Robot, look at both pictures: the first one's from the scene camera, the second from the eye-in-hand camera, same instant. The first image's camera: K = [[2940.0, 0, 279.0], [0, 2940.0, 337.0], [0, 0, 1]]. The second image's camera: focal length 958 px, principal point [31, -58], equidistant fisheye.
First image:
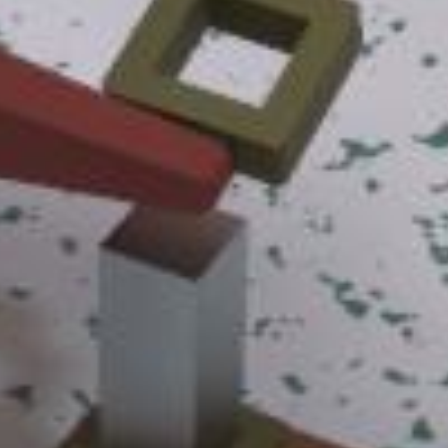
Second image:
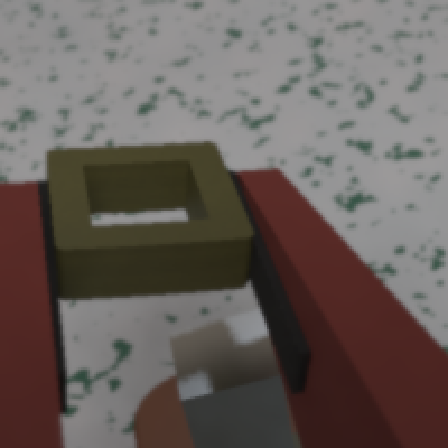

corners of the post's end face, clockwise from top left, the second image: [168, 332], [261, 308], [281, 374], [180, 400]
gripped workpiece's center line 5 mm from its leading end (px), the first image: [232, 56]
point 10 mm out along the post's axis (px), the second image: [208, 292]
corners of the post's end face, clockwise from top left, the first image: [151, 185], [248, 219], [196, 282], [97, 246]
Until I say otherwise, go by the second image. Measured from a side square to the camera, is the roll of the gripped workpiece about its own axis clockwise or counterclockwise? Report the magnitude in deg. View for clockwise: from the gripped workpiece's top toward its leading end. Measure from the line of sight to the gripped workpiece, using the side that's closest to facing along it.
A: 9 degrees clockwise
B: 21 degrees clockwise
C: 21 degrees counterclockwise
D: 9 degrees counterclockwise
D
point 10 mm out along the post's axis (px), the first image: [174, 156]
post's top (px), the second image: [222, 353]
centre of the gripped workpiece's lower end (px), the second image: [141, 242]
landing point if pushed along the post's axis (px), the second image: [169, 343]
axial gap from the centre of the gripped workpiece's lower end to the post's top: 16 mm
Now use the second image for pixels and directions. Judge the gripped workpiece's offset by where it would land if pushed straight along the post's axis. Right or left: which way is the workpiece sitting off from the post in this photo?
left
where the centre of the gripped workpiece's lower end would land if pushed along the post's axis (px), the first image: [232, 213]
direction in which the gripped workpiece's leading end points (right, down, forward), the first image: [0.05, 0.56, 0.83]
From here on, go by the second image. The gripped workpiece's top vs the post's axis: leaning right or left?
right
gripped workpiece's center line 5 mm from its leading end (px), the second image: [142, 204]
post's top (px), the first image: [173, 233]
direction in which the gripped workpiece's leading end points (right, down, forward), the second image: [0.02, 0.95, 0.30]
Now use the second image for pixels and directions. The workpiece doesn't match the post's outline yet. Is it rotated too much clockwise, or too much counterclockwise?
It's rotated too much counterclockwise.
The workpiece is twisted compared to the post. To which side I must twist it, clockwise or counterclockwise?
Clockwise
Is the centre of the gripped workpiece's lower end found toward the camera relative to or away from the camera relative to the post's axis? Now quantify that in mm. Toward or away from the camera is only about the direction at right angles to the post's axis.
away, 4 mm
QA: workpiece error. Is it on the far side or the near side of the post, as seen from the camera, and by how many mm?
Far side, 4 mm
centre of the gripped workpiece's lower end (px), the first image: [236, 88]
